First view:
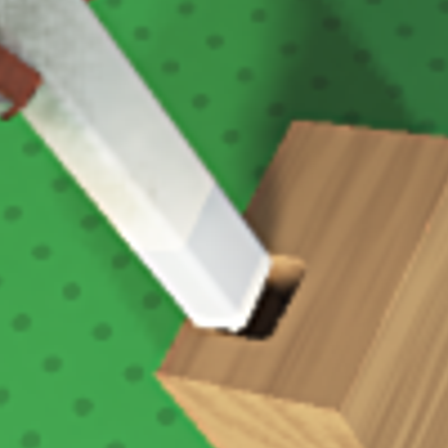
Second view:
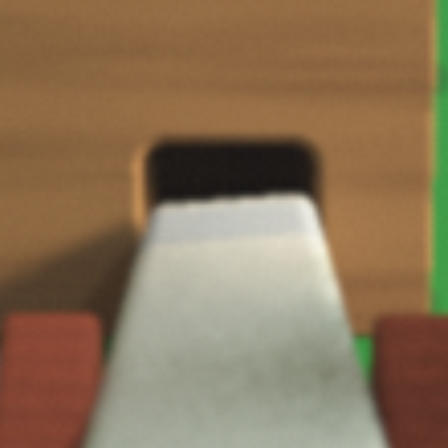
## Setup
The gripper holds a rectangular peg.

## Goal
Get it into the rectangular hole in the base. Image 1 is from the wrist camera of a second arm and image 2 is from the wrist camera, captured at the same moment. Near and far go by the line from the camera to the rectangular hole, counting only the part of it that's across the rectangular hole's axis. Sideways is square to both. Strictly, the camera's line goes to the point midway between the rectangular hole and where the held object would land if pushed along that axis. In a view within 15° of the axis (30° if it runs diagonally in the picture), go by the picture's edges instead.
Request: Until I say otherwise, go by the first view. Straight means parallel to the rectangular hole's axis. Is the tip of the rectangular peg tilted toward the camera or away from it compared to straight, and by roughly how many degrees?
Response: Toward the camera, 2°
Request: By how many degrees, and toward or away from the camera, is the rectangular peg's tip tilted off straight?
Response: 2 degrees, toward the camera.
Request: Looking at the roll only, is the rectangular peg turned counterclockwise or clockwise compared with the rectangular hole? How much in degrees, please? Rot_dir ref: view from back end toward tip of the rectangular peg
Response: 4° counterclockwise
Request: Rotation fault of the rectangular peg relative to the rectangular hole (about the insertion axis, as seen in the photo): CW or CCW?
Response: CCW
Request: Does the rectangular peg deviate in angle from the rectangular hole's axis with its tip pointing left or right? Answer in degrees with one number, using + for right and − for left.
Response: 2
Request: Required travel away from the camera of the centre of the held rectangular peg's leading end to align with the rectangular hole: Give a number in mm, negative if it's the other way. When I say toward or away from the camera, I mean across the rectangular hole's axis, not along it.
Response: -3
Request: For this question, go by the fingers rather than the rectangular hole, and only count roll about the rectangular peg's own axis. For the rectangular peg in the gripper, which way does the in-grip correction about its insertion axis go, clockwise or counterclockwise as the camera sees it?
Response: clockwise
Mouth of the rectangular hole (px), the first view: [260, 296]
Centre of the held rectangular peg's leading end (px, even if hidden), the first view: [235, 292]
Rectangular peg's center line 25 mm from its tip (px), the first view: [156, 191]
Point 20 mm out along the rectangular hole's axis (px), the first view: [205, 216]
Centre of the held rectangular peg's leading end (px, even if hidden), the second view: [233, 258]
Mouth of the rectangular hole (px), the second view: [228, 204]
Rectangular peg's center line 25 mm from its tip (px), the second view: [234, 318]
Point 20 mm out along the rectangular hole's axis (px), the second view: [227, 230]
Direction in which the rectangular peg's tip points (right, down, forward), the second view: [0.00, -0.27, 0.96]
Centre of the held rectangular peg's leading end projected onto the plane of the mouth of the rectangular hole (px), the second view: [233, 257]
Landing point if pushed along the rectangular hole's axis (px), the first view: [236, 293]
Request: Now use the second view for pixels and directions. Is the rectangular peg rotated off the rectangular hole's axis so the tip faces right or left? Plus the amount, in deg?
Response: 0°
